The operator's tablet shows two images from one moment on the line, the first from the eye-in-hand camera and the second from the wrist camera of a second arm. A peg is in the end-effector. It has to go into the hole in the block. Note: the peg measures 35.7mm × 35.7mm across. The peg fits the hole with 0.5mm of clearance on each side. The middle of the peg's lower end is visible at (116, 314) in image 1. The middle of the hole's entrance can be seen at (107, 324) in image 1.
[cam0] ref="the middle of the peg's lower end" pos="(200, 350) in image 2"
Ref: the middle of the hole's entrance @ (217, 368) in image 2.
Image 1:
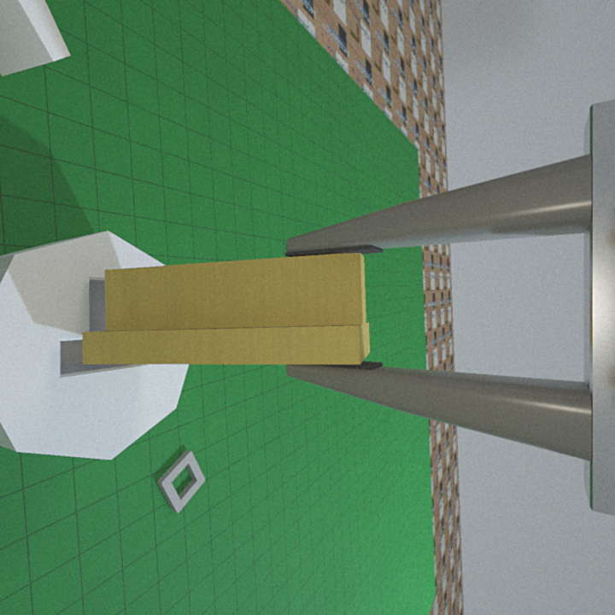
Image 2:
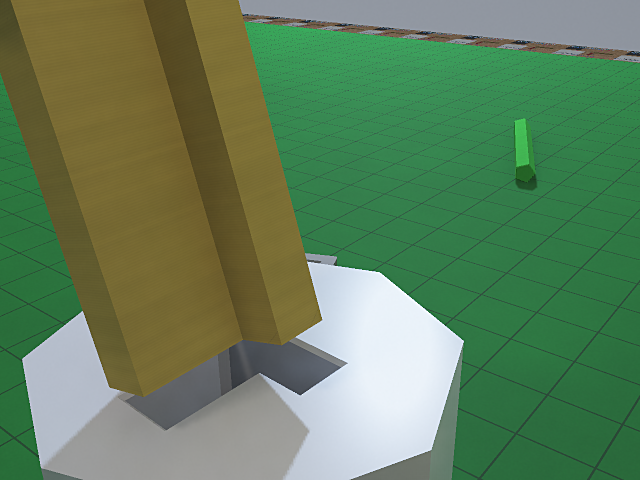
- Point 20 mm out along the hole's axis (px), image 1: (137, 324)
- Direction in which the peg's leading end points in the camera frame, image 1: [-0.97, 0.03, 0.24]
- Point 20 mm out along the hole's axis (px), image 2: (210, 284)
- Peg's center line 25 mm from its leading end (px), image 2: (164, 232)
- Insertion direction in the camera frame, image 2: [0.02, 0.90, 0.43]
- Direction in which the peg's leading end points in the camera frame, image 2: [0.24, 0.94, 0.23]
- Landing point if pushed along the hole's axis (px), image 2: (203, 377)
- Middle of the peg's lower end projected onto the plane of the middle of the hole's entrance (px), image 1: (107, 315)

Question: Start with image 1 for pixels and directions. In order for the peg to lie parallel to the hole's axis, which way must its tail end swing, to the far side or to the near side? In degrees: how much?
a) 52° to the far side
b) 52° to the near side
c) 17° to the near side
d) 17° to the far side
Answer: c

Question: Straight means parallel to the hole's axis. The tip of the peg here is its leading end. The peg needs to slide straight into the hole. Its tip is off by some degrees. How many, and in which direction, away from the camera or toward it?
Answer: 17 degrees, toward the camera.

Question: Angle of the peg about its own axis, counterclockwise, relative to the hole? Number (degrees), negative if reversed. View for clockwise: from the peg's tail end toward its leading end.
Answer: 0

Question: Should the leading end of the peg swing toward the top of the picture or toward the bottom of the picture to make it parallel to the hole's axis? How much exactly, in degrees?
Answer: 1° up

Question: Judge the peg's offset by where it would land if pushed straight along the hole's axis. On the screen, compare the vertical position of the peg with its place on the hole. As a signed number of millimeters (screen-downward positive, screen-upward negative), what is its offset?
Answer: -4 mm

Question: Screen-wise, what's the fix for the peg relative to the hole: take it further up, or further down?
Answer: Take it further down on the screen.

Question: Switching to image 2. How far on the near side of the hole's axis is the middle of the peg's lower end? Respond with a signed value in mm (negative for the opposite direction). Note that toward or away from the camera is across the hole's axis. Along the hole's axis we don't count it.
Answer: +3

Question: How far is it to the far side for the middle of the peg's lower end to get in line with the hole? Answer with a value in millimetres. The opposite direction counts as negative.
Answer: +3

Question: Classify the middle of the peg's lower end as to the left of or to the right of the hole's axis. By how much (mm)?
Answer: 3 mm left

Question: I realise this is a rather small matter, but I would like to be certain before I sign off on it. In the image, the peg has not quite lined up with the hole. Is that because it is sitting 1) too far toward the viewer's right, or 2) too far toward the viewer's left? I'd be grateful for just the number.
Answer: 2
